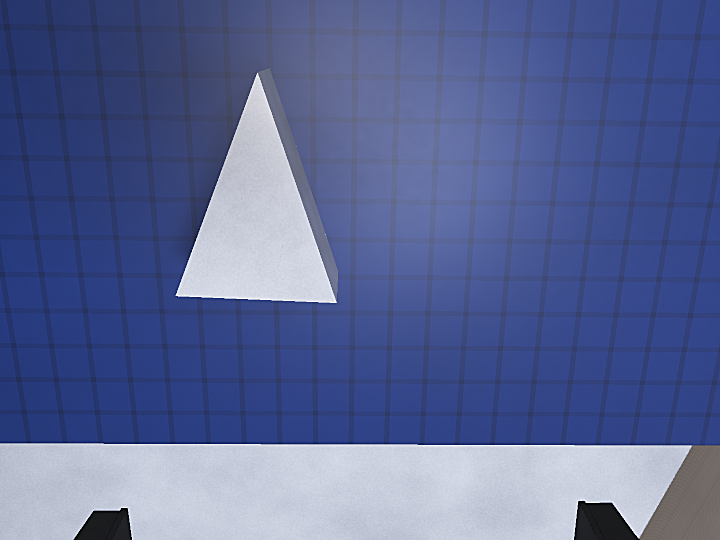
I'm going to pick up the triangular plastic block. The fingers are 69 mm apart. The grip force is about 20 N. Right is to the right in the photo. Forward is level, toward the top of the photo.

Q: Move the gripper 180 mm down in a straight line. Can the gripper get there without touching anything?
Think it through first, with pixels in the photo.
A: Path of the gripper's tip: (354, 533) to (350, 231)
Height above the table: 200 mm to 20 mm
After 162 mm, a finger hits the triangular plastic block at (258, 258).
Answer: No.
